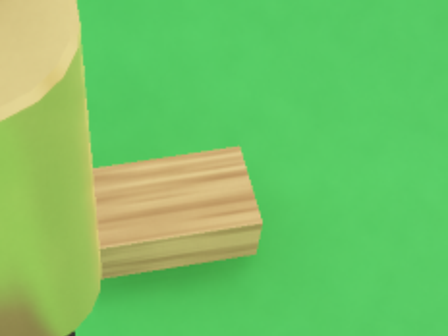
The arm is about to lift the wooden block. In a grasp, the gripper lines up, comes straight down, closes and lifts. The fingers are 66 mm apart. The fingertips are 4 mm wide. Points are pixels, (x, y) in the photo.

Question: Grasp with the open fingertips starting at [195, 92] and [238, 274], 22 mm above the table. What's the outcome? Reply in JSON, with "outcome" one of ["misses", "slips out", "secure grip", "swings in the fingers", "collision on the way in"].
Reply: {"outcome": "misses"}
